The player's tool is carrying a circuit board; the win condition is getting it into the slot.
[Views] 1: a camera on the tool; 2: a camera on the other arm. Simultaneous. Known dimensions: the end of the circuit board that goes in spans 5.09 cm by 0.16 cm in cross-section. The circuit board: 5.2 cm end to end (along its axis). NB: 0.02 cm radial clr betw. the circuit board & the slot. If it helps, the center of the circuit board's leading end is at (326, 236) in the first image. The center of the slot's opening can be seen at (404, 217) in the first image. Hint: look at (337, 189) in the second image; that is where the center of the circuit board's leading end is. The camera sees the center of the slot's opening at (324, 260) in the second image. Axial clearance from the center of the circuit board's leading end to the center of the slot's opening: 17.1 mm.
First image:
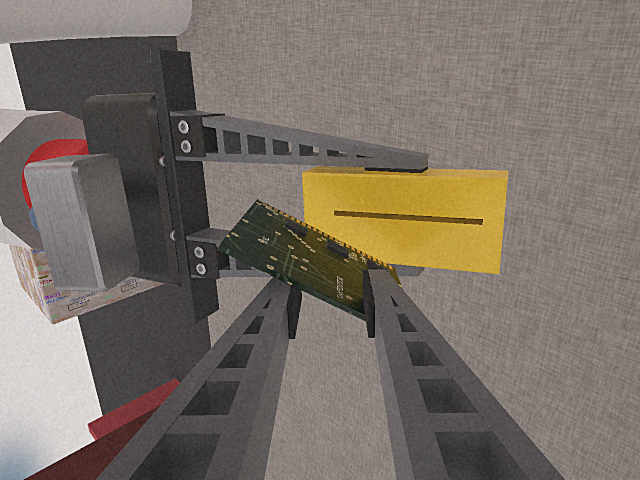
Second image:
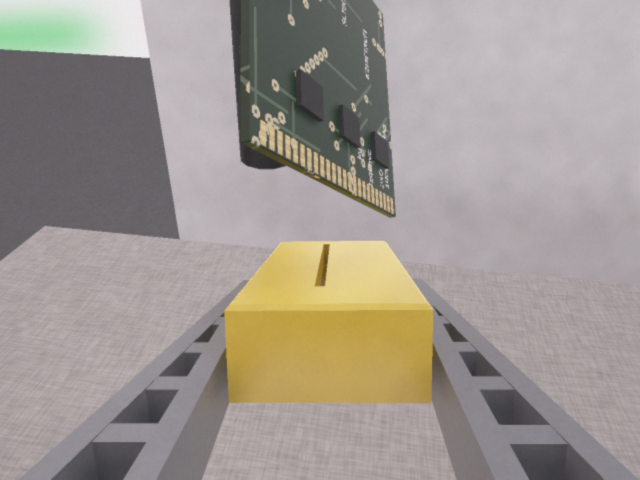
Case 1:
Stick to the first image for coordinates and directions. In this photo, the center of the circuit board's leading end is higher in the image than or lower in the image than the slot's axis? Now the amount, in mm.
lower, 4.2 mm
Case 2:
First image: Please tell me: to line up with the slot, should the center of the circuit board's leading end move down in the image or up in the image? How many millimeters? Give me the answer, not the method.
up, 4.2 mm
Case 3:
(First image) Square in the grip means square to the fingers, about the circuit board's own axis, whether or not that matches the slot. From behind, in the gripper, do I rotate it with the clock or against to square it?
against
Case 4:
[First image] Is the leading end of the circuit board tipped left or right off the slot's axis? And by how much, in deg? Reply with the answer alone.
left, 19.7°
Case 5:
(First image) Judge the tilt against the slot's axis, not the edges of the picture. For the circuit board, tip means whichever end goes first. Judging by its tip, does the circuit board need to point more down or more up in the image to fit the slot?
up
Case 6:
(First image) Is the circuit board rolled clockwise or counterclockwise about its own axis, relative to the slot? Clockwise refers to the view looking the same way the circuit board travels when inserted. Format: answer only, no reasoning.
clockwise
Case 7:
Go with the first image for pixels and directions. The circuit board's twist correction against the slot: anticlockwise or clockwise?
The twist correction is anticlockwise.
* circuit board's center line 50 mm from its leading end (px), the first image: (322, 294)
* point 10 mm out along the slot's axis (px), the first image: (397, 225)
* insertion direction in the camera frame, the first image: [0.36, -0.30, 0.88]
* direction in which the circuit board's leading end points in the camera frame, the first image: [0.03, -0.29, 0.96]
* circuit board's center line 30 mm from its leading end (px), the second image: (331, 40)
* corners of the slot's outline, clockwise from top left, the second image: (323, 244), (330, 244), (325, 286), (314, 286)
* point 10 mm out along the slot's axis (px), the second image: (323, 217)
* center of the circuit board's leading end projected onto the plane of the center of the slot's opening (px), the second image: (338, 282)
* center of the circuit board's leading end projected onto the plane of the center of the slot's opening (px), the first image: (343, 222)
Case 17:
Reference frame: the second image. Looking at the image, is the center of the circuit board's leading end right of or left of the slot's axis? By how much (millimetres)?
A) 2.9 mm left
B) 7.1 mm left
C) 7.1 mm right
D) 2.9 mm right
D
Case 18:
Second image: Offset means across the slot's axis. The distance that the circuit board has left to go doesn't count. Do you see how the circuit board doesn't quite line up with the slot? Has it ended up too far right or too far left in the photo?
It's ended up too far right.
